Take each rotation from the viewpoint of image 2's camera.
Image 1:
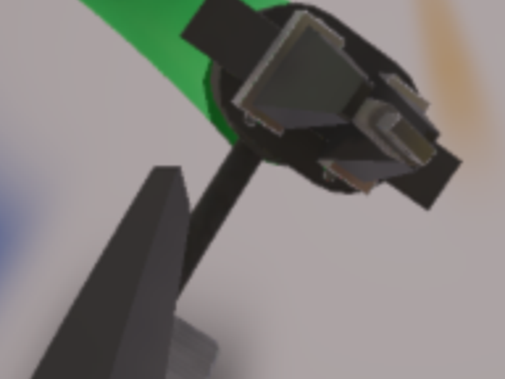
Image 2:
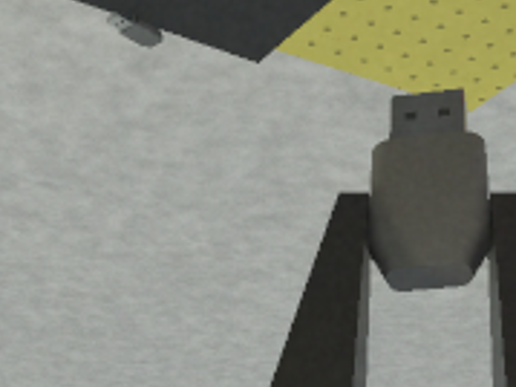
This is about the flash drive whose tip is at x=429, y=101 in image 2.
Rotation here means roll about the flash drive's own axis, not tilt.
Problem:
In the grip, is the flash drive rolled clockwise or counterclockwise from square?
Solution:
Counterclockwise
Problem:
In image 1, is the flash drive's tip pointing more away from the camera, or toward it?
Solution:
Toward
